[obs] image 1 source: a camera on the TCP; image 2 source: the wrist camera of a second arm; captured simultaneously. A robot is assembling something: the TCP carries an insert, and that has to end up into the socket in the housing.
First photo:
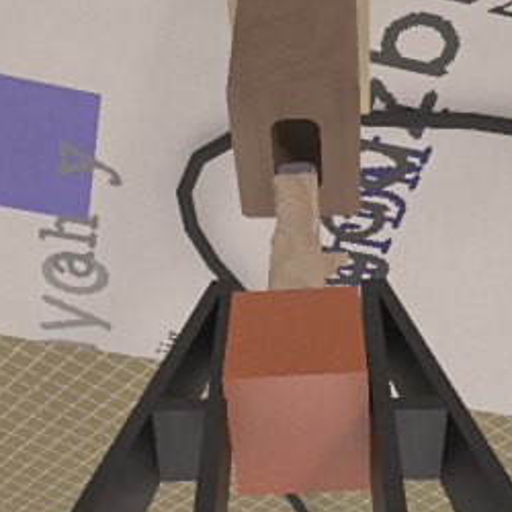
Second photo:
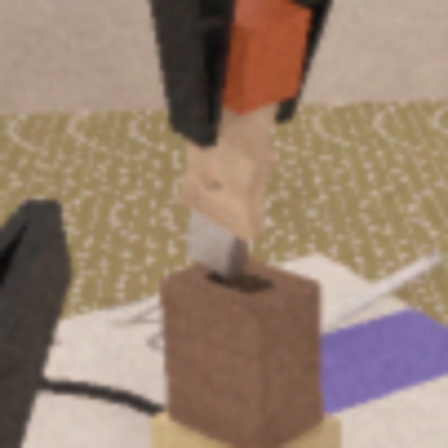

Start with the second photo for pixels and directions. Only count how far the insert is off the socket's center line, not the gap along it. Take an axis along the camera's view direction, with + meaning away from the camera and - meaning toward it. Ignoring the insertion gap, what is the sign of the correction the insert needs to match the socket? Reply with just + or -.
-
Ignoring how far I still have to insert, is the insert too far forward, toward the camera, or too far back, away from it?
It's too far back.
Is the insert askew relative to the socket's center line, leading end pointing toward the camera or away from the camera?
Away
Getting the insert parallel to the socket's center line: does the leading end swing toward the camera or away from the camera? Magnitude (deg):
Toward, 11°
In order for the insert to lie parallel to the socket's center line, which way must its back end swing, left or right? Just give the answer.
Left
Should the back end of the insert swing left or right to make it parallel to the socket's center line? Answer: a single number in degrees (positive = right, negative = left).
-8
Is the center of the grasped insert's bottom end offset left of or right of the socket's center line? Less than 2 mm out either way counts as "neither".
Left
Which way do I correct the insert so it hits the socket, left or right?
right
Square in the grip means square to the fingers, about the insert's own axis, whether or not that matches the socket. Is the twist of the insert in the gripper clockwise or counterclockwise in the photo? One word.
counterclockwise
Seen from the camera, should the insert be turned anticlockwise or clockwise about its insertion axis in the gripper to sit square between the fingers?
Clockwise
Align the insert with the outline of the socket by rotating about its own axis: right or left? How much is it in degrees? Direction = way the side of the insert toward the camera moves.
Left, 1°
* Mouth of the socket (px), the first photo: (297, 156)
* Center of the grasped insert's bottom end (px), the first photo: (299, 197)
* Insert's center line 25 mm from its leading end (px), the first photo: (299, 274)
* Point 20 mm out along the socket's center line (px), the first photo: (294, 236)
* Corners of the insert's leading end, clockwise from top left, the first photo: (278, 164), (314, 162), (318, 228), (284, 230)
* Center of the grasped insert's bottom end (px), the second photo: (216, 261)
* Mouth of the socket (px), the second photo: (239, 280)
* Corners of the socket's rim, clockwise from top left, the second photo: (199, 277), (227, 265), (279, 283), (252, 296)
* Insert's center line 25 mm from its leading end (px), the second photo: (227, 163)
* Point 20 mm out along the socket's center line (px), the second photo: (235, 194)
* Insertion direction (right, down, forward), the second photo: [0.00, 0.94, 0.35]
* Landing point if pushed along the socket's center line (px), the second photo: (216, 272)
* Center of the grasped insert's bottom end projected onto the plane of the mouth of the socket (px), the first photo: (299, 186)
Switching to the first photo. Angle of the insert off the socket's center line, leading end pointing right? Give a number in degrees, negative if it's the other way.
-1
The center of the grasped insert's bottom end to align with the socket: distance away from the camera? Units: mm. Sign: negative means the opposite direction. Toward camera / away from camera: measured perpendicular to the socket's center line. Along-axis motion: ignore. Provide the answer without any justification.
-7.1
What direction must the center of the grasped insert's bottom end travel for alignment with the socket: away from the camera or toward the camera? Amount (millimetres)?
Toward, 7.1 mm
